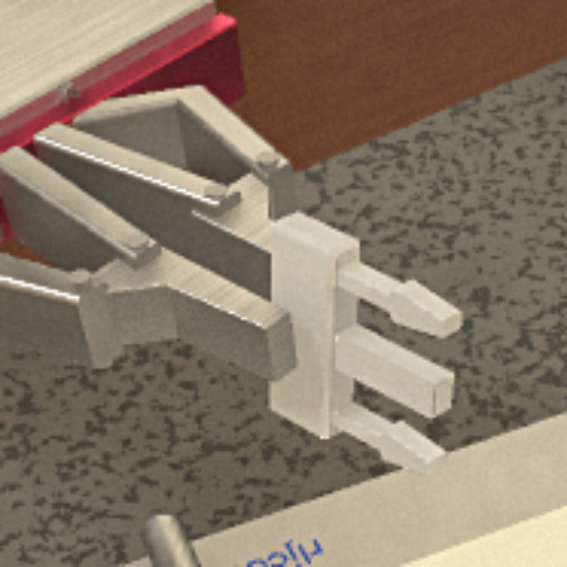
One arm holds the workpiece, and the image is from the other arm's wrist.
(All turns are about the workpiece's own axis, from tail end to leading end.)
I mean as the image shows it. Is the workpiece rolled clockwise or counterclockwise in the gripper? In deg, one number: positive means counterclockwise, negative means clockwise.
-12

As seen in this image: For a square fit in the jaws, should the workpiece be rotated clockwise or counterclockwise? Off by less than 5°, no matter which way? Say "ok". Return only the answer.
Counterclockwise
